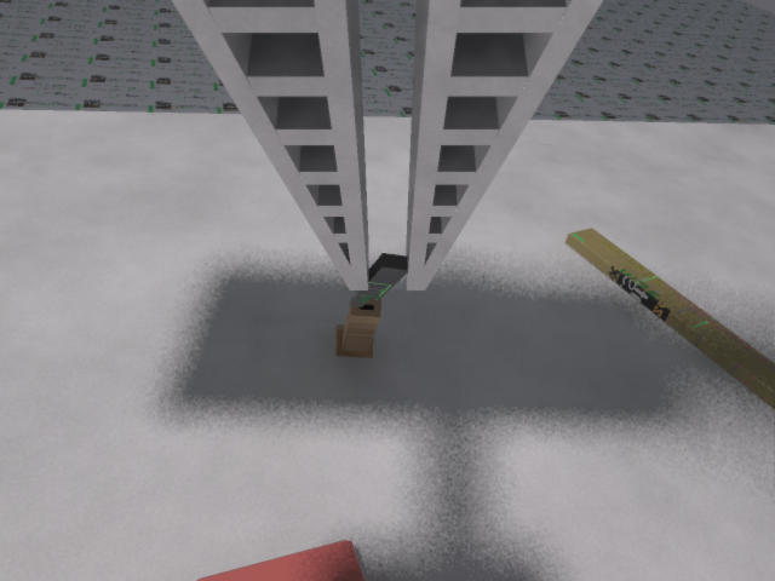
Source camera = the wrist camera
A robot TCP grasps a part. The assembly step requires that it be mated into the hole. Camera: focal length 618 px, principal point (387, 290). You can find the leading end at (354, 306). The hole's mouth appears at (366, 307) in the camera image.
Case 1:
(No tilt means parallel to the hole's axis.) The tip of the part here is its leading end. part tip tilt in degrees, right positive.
-10
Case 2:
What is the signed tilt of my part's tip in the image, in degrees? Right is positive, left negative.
-10°
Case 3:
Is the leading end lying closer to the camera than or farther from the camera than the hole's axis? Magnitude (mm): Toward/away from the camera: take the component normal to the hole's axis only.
closer, 2 mm
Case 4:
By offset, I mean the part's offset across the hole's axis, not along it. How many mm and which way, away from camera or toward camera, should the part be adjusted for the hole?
2 mm away from the camera.
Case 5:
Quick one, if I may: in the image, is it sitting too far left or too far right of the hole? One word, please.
left
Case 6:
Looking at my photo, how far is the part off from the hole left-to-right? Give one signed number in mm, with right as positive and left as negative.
-3 mm
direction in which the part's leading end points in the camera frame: [-0.30, 0.29, 0.91]
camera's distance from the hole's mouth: 17.9 cm
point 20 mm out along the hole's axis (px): (374, 279)
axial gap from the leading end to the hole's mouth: 2 mm
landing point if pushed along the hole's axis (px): (353, 308)
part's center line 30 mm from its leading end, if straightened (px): (365, 261)
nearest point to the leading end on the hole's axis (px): (367, 304)
